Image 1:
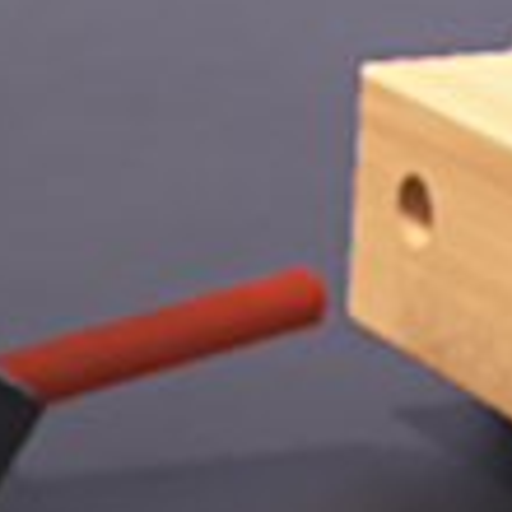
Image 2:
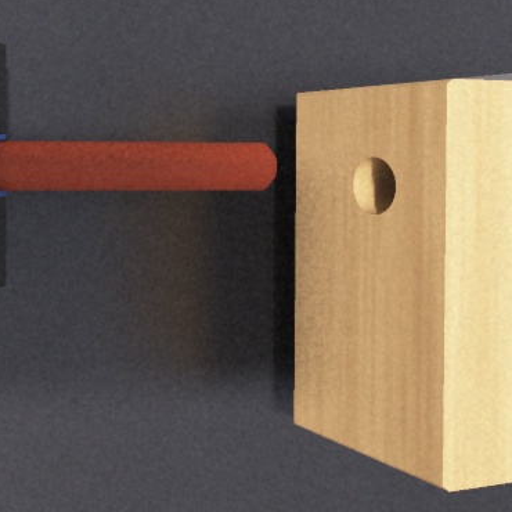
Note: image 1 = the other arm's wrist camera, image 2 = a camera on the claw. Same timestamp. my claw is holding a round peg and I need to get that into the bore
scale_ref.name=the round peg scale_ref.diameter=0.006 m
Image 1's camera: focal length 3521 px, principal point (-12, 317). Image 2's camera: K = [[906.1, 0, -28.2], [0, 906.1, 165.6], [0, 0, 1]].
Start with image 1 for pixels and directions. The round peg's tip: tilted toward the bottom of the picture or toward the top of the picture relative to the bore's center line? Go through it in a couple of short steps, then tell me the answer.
Tip at (317, 292)
30 mm back along its center line: (34, 376)
If it were straight, that would be at (32, 323)
The difference has a component of 53.1 px toward the bottom of the picture
At about 10.69 px/mm, that's 53.1 / 10.69 = 5.0 mm
Its back end leans asin(5.0 / 30) = 10° that way, so its tip points toward the top of the picture
Final answer: up
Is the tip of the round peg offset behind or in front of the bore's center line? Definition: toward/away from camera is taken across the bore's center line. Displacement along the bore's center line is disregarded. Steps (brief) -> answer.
Image 1: tip at (317, 292), bore at (414, 209)
Image 2: tip at (269, 166), bore at (373, 185)
Let g be the gap along the axis, d the offset away from image 1's camera, and s the offset downward in image 1
s ≈ 7.0 mm
In image 1 it looks 10.0 mm out along the axis: 0.87 g + 0.48 d - 0.01 s = 10.0
In image 2 it looks -2.6 mm across the axis (down is positive): -0.96 d + 0.29 s = -2.6
Solving: g = 8.9 mm, d = 4.8 mm
Final answer: behind
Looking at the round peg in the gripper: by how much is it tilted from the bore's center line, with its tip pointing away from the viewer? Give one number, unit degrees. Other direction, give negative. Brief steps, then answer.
If it were straight, the round peg would be seen about 63° from end-on
It's seen about 67° from end-on
Its back end leans 67 - 63 = 4° away from the viewer, so its tip points toward the viewer
Final answer: -4
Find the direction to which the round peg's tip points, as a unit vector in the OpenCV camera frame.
[0.91, -0.26, 0.31]
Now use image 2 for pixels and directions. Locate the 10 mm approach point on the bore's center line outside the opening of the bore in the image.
(304, 186)
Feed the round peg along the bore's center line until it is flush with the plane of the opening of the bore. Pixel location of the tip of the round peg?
(327, 166)
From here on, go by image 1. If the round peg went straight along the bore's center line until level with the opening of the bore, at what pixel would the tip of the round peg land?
(397, 283)
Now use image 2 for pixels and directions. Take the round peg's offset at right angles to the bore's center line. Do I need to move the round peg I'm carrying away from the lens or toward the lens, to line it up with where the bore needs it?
I need to move it toward the lens.
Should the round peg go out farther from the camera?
No
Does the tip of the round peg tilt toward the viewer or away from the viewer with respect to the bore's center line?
toward
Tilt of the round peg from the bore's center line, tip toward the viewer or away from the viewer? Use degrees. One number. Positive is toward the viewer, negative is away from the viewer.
10
